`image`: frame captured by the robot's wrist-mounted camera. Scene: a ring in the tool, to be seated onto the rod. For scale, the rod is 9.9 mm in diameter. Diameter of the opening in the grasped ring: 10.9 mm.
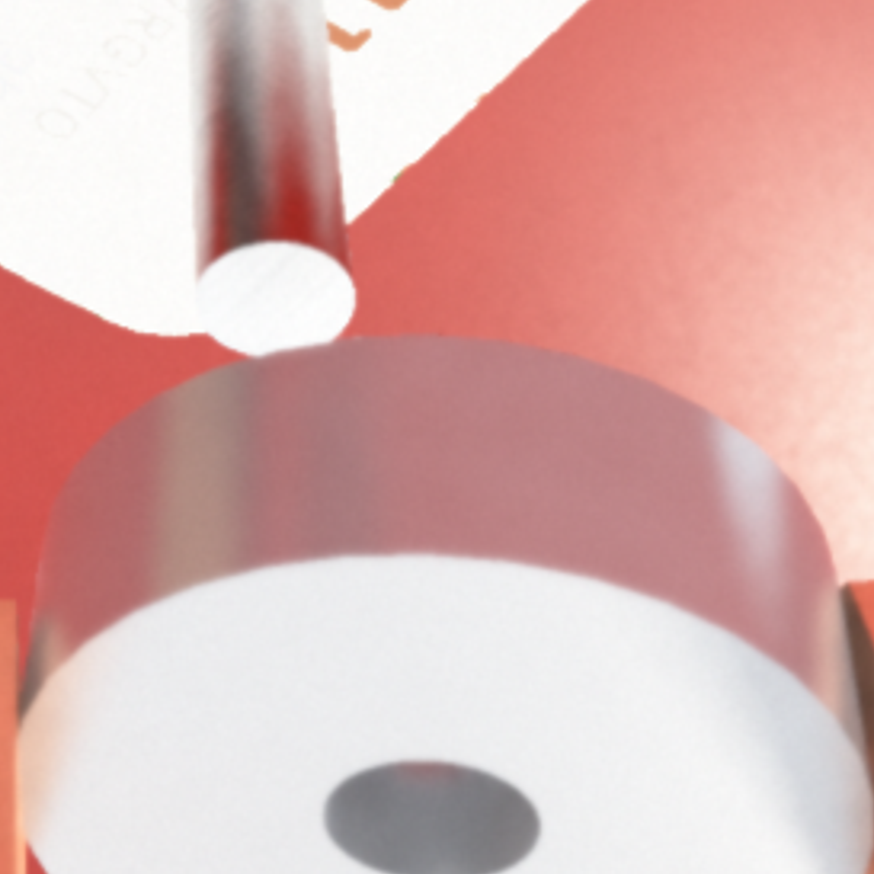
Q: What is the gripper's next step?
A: Swing the ring's tail end 5° right, pivoting on its leading end. Move the ring 7 mm left and 1 mm away from the camera. Then guide it straight on.
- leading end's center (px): x=428, y=597
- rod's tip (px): x=274, y=300
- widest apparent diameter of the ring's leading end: 792 px
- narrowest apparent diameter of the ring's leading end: 486 px
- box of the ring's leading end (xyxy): [42, 331, 832, 818]
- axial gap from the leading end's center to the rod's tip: 24 mm
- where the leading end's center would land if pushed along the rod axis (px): x=391, y=282
